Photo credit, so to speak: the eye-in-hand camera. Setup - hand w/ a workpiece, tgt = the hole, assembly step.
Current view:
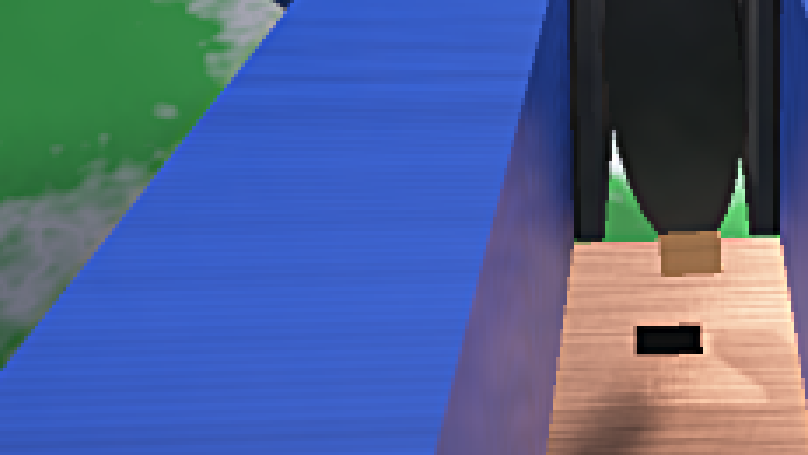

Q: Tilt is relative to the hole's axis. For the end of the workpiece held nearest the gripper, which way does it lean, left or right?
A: left
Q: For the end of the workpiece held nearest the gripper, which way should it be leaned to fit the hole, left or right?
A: right
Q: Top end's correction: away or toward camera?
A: toward
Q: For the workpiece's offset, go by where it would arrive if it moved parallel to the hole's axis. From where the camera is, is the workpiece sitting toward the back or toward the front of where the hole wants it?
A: back
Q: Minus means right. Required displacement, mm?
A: 1.9 mm
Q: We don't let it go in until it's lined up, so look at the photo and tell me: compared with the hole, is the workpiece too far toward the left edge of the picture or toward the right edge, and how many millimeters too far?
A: Toward the right edge, 1.9 mm
